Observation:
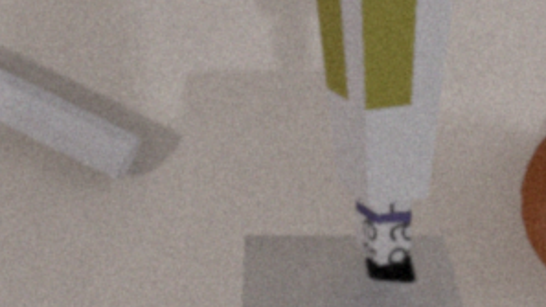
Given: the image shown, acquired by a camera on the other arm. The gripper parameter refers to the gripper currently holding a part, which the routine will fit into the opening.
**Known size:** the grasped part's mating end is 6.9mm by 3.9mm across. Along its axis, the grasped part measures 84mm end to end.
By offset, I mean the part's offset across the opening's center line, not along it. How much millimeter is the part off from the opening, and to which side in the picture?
0.9 mm to the left
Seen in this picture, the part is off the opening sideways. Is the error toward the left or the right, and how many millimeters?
Toward the left, 0.9 mm
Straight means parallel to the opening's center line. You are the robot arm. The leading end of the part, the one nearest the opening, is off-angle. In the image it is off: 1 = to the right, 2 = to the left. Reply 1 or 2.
1
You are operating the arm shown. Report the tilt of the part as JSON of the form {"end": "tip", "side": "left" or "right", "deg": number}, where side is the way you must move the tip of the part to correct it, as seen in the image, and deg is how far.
{"end": "tip", "side": "left", "deg": 2}
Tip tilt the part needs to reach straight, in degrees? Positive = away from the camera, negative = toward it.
+2°
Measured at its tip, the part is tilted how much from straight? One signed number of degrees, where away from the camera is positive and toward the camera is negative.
-2°
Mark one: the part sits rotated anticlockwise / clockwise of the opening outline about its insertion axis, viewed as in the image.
anticlockwise
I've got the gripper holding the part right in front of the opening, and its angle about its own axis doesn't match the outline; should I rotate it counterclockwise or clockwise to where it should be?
Rotate it 20° clockwise.
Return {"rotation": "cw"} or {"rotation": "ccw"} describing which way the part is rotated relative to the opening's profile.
{"rotation": "ccw"}
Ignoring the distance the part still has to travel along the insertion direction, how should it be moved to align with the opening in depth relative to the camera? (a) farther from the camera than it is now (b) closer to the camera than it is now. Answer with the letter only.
b
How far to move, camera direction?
2.0 mm toward the camera.
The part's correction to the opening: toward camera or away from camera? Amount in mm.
Toward camera, 2.0 mm.
